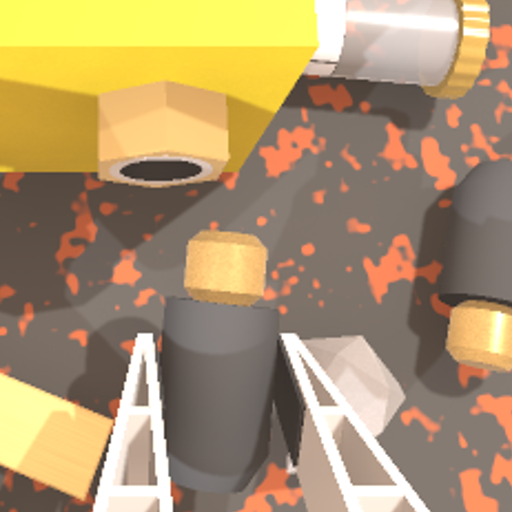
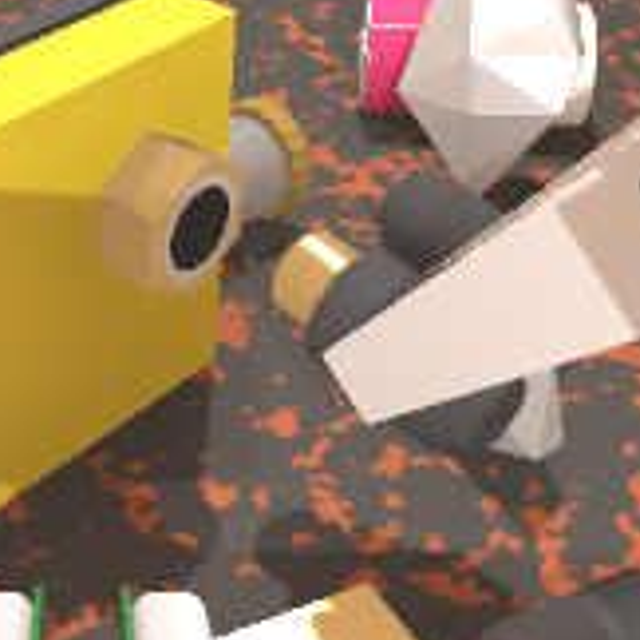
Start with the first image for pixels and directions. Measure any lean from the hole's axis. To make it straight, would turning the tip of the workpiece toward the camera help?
No
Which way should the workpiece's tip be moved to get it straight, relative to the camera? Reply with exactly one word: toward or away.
away
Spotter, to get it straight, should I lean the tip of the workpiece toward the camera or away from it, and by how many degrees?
Away from the camera, 7°
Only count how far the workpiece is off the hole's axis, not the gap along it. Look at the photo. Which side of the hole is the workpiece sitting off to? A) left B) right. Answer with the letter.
B
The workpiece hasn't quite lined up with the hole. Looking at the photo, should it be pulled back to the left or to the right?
It should be pulled back to the left.
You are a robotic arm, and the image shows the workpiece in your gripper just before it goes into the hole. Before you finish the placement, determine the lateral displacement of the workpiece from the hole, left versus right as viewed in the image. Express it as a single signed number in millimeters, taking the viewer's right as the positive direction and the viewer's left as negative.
+13 mm
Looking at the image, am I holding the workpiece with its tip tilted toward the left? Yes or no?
No
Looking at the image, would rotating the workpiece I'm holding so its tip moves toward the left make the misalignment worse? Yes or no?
No
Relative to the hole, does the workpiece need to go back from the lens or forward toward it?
Forward toward the lens, 10 mm.
